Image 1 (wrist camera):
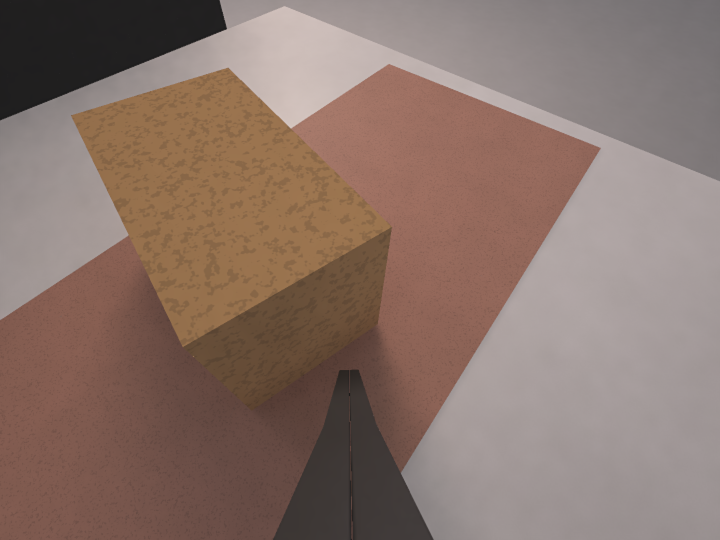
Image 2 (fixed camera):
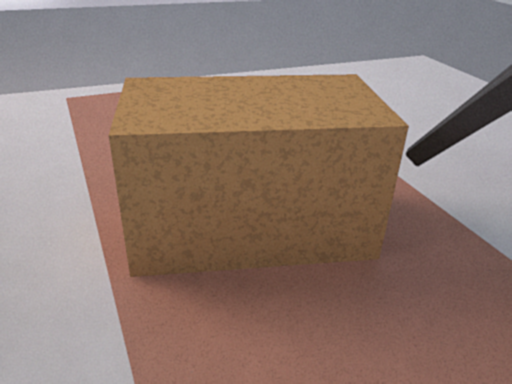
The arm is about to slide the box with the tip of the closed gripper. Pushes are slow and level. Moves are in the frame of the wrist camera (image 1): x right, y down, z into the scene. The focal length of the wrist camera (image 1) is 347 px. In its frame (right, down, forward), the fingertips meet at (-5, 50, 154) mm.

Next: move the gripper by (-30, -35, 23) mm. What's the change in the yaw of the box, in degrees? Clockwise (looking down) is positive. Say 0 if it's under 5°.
0

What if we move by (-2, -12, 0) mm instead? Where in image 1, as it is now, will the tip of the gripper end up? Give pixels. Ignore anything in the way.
(344, 356)

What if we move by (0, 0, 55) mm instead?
(352, 353)

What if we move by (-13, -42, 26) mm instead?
(325, 285)
